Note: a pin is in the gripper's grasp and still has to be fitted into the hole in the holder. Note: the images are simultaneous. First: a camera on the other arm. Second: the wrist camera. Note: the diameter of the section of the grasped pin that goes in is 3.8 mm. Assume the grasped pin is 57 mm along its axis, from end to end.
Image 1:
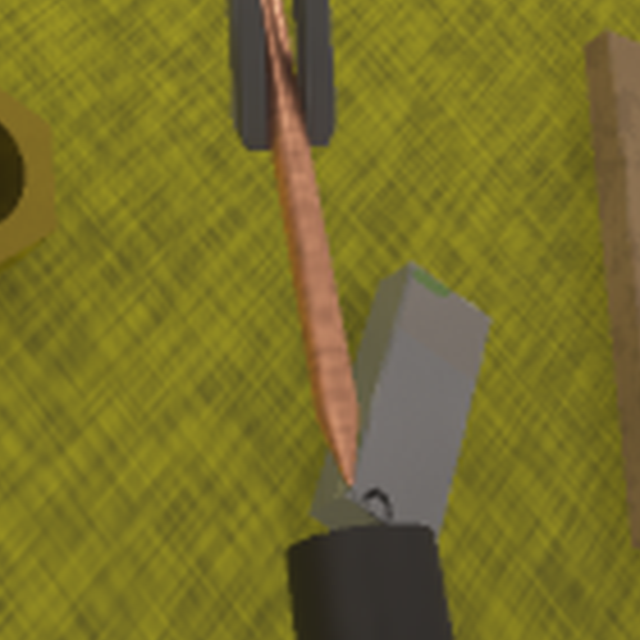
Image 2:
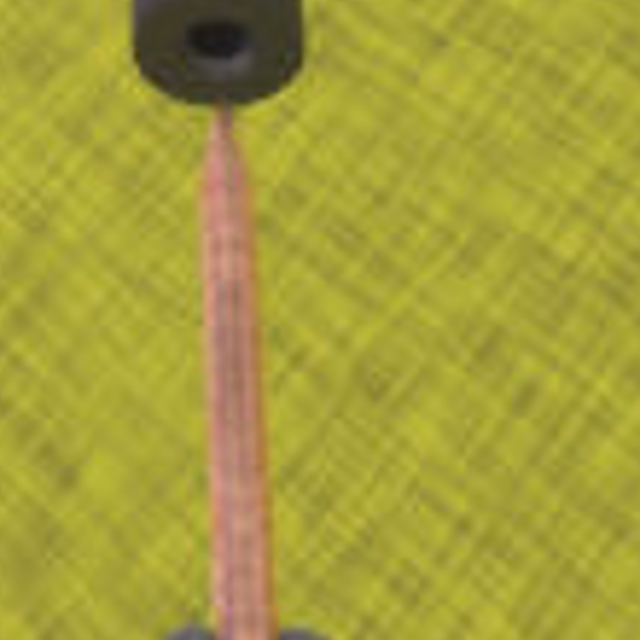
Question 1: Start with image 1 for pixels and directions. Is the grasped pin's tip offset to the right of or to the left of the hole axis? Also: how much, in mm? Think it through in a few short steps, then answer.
Tip at [350, 485], hole at [360, 544]
Gap along the axis ≈ 4.4 mm
Pushed straight in, it lands at [358, 544]
Its miss has a component of 1.3 px to the left
Scale that way ≈ 12.09 px/mm
Offset = 1.3 / 12.09 = 0.1 mm
=> left, 0.1 mm
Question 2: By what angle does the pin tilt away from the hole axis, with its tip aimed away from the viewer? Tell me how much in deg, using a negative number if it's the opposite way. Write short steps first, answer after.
Tip at [350, 485]
30 mm back along its center line: [292, 158]
If it were straight, that would be at [298, 139]
The difference has a component of 15.8 px away from the viewer
At about 4.15 px/mm, that's 15.8 / 4.15 = 3.8 mm
Its back end leans asin(3.8 / 30) = 7° that way, so its tip points toward the viewer
=> -7
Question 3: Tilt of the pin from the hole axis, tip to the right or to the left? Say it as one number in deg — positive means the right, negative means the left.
2
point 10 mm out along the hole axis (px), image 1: [340, 413]
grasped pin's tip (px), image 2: [222, 104]
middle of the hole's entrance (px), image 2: [218, 49]
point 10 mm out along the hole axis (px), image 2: [224, 177]
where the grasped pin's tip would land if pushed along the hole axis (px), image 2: [220, 49]
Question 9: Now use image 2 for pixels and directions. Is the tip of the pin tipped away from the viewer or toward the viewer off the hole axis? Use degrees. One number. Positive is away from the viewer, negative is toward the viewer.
-8
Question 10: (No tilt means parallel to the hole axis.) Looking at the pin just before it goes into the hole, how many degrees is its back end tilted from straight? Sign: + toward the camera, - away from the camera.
-8°
